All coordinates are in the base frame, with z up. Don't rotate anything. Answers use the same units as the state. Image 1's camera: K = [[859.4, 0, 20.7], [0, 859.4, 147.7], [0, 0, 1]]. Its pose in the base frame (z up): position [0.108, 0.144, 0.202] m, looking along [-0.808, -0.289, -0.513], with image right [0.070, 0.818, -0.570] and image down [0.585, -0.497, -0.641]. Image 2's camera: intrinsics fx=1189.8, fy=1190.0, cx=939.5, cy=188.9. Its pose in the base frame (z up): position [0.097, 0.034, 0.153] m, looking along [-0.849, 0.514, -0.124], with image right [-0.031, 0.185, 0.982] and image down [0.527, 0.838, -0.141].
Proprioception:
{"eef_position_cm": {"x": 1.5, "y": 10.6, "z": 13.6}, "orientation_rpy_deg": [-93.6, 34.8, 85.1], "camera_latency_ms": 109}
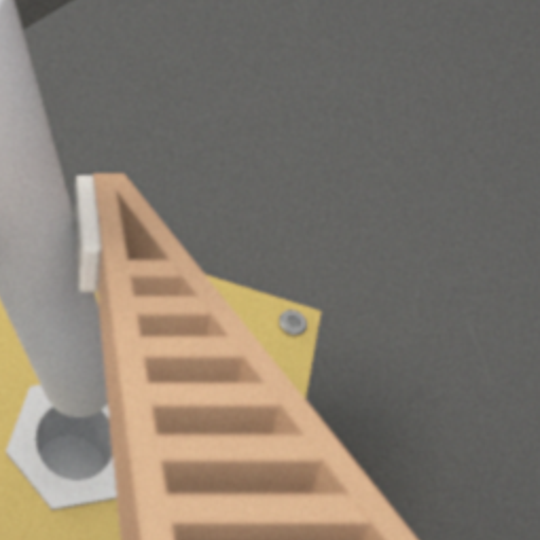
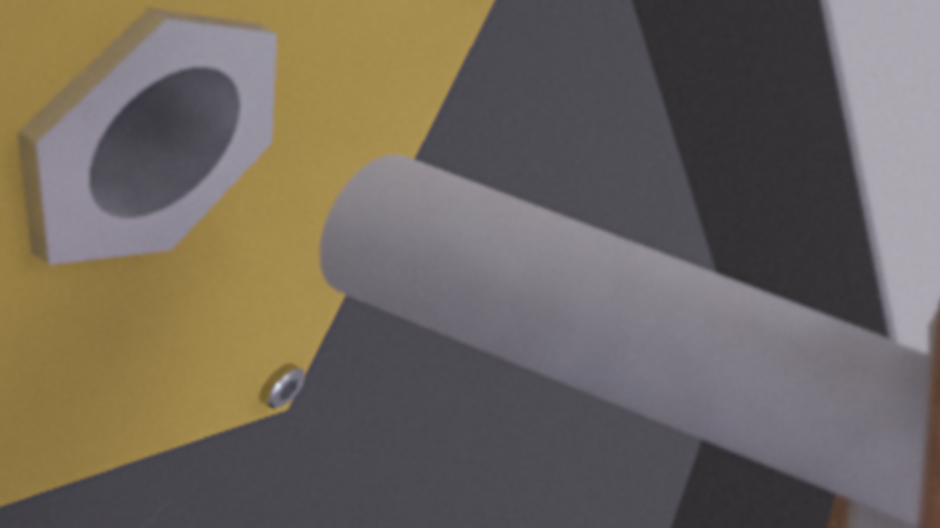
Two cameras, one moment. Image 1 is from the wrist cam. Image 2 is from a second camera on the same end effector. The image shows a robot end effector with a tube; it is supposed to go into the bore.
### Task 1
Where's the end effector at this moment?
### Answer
{"x": 1.5, "y": 10.6, "z": 13.6}
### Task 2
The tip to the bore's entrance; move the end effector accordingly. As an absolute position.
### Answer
{"x": 1.4, "y": 9.5, "z": 12.0}
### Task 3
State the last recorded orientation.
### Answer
[-93.6, 34.8, 85.1]
